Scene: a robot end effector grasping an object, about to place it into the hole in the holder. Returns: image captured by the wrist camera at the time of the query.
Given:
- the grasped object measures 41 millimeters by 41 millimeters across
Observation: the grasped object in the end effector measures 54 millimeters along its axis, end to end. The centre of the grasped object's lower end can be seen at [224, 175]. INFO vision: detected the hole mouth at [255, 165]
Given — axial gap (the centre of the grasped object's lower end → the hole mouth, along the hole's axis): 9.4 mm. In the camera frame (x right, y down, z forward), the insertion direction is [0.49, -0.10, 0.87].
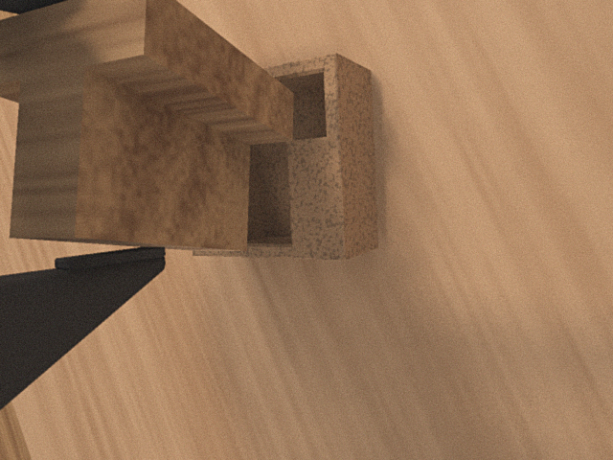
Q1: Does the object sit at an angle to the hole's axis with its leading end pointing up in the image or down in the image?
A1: down

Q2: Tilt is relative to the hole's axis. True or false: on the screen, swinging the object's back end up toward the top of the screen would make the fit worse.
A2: True

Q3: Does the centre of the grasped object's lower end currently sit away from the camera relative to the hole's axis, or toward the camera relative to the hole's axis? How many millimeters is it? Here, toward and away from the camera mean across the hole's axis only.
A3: away, 4 mm

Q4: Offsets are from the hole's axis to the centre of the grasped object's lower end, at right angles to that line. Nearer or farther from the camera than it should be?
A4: farther

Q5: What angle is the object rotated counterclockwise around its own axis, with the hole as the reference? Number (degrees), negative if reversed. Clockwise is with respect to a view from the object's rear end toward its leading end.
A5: +0.4

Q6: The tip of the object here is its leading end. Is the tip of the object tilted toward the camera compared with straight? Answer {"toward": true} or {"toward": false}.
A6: {"toward": false}

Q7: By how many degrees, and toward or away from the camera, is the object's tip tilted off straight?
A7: 4.6 degrees, away from the camera.

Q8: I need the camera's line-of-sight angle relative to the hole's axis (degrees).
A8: 35.1°

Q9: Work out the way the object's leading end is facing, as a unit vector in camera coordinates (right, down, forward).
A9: [0.41, 0.08, 0.91]

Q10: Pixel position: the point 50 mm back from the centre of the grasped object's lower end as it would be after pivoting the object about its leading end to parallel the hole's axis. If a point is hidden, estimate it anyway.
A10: [50, 176]

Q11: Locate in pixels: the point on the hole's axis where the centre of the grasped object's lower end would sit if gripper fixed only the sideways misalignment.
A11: [235, 164]

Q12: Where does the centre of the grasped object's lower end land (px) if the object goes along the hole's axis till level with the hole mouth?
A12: [244, 175]

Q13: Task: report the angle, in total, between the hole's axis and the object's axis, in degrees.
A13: 11.6°
